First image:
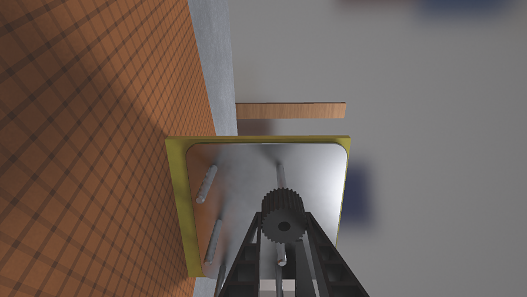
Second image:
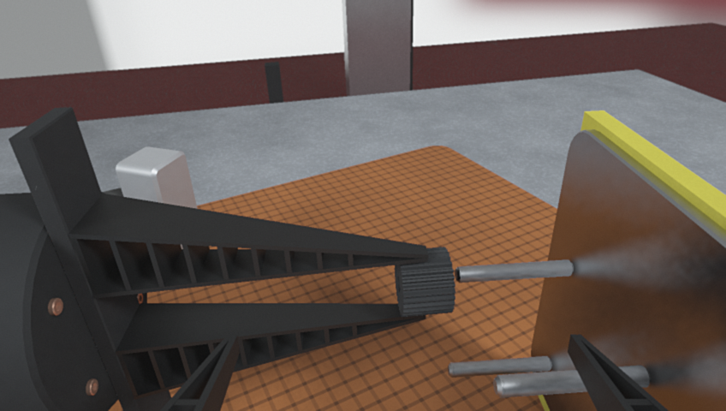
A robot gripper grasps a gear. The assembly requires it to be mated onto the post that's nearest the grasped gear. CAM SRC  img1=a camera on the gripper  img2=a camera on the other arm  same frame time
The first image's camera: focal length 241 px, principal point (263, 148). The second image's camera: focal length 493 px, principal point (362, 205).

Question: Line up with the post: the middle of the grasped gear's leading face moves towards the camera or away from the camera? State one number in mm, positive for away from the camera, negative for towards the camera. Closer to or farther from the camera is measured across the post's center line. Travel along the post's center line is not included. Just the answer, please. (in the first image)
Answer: -1
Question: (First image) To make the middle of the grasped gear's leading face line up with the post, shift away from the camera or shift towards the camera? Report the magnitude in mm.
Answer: towards, 1 mm
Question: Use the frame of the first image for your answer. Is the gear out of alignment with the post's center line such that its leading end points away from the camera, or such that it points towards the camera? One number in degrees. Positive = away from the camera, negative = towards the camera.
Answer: -1.5
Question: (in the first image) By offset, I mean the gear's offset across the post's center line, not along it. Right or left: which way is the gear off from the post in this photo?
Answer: It's off to the left.
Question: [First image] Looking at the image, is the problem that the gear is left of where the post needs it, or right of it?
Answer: It's left of it.
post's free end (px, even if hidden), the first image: (283, 200)
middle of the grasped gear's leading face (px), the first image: (282, 204)
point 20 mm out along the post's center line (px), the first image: (286, 223)
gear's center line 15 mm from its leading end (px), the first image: (283, 223)
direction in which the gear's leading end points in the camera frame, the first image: [0.01, -0.40, 0.92]
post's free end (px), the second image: (455, 274)
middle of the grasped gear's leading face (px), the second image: (447, 279)
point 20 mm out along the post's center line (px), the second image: (399, 278)
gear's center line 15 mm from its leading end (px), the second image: (405, 282)
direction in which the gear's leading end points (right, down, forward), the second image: [1.00, -0.07, 0.05]
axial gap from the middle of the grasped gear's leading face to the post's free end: 3 mm
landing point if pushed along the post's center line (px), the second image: (456, 278)
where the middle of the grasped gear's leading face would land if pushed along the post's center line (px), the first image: (281, 201)
